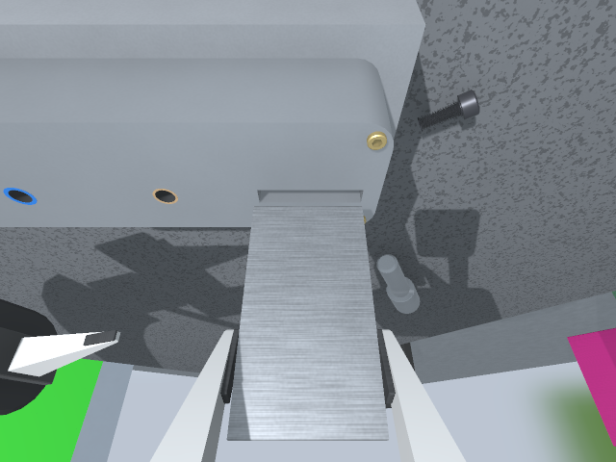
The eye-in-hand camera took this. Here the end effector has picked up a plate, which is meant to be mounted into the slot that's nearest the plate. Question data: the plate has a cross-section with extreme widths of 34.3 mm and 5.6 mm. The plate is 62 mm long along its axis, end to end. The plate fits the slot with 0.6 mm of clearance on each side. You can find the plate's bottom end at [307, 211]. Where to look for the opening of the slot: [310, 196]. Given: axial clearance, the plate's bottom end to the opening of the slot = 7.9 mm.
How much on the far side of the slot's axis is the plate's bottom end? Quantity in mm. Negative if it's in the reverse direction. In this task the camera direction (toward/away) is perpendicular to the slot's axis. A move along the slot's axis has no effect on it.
-2.2
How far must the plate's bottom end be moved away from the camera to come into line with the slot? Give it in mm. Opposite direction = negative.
+2.2
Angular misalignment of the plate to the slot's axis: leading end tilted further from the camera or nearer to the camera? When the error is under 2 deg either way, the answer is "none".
none
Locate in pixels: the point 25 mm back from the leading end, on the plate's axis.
[307, 282]
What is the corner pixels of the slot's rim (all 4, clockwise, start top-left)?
[257, 189], [363, 189], [360, 202], [259, 202]
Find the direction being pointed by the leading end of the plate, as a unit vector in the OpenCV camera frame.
[0.00, -0.84, 0.55]
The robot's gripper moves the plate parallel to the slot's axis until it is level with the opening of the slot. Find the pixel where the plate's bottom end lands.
[307, 192]
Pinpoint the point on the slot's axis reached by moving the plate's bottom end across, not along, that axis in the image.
[310, 215]
